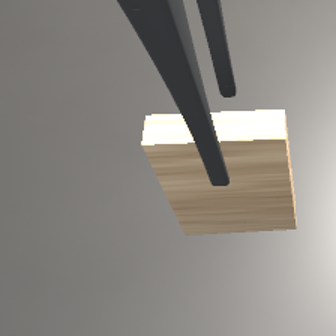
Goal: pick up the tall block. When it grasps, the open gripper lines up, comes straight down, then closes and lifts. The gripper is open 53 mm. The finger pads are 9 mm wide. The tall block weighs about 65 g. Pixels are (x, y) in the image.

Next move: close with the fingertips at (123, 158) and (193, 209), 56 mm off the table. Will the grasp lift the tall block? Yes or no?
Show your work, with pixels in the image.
Way in: clear.
The fingers overlap it by 29 mm from their tips.
They meet a corner or a slope.
That's too steep for friction to hold.
Answer: No
